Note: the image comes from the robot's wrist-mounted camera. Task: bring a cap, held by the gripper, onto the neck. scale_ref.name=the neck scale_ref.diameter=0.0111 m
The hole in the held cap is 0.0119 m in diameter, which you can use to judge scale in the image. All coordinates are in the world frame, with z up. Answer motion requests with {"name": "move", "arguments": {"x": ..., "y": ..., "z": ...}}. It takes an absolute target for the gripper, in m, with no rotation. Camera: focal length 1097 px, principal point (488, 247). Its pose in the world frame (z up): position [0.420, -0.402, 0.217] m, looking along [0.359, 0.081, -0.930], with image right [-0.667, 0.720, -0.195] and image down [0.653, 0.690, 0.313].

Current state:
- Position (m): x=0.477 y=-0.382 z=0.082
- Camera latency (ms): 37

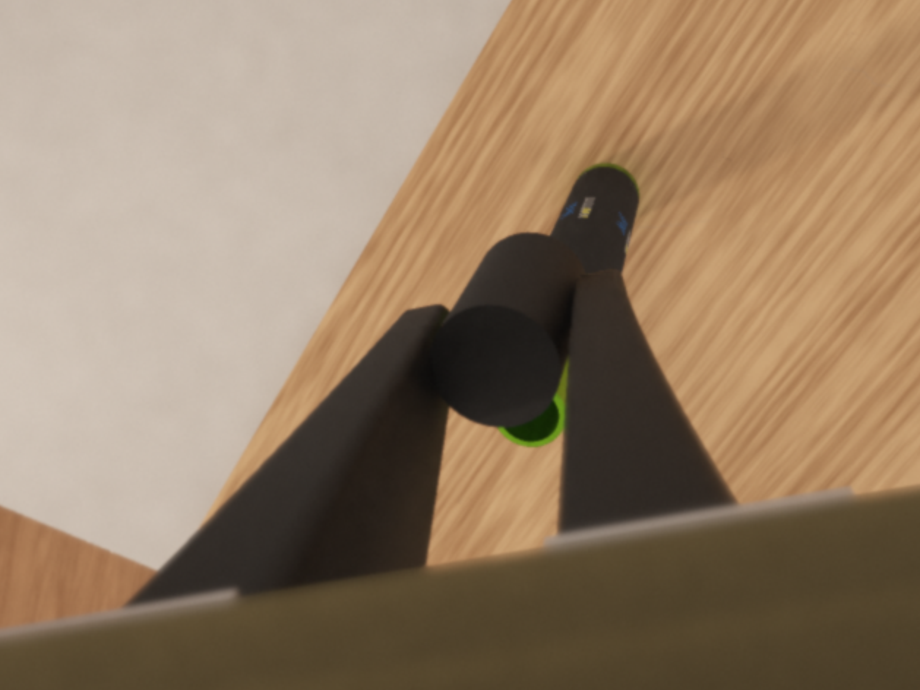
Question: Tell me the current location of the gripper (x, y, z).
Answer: x=0.477 y=-0.382 z=0.082
